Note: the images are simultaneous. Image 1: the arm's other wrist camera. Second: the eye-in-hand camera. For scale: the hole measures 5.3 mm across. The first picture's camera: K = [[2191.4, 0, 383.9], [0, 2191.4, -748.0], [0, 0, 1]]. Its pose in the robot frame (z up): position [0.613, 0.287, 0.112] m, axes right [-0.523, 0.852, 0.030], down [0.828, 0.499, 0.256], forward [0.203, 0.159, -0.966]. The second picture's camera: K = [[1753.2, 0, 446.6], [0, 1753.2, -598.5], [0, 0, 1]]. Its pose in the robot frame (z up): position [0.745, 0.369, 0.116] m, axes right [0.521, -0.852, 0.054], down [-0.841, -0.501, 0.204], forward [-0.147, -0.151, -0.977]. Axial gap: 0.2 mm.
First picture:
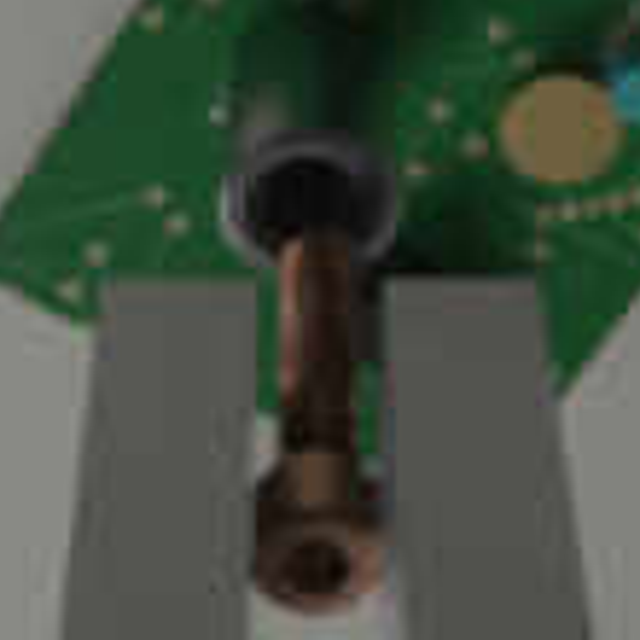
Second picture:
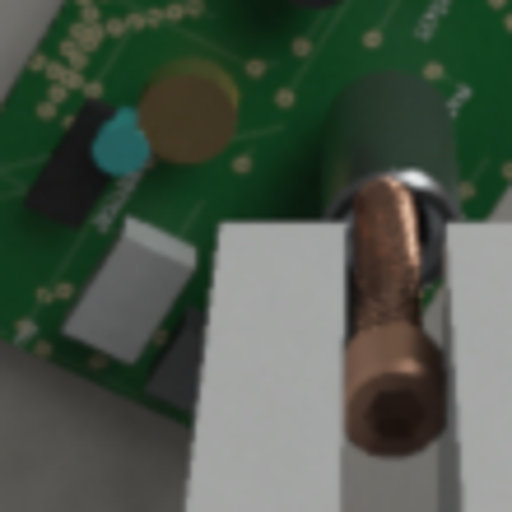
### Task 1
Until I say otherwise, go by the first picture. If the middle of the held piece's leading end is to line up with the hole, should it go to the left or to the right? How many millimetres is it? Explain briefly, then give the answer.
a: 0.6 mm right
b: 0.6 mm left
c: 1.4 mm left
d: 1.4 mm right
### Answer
Leading end at (321, 258), hole at (310, 210)
Gap along the axis ≈ 0.2 mm
Pushed straight in, it lands at (321, 255)
Its miss has a component of 11.5 px to the right
Scale that way ≈ 19.1 px/mm
Offset = 11.5 / 19.1 = 0.6 mm
=> b

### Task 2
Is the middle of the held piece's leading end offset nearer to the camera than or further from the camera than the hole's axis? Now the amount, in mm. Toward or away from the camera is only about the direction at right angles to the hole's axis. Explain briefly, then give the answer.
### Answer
The first picture: leading end at (321, 258), hole at (310, 210)
The second picture: leading end at (383, 204), hole at (392, 238)
Let g be the gap along the axis, d the offset away from the first picture's camera, and s the offset to the right in the first picture
s ≈ 0.6 mm
In the first picture it looks 2.3 mm out along the axis: 0.62 g + 0.78 d = 2.3
In the second picture it looks -2.1 mm out along the axis: 0.61 g - 0.79 d - 0.02 s = -2.1
Solving: g = 0.2 mm, d = 2.8 mm
=> 2.8 mm further
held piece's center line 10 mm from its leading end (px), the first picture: (318, 410)
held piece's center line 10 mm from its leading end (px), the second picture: (388, 307)
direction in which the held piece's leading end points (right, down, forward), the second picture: [-0.07, -0.17, 0.98]
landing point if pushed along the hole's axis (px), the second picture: (383, 202)

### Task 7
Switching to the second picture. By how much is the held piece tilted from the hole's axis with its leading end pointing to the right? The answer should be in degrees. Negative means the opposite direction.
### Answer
-1

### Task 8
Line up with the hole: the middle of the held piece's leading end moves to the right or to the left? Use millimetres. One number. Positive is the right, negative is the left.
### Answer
+0.5
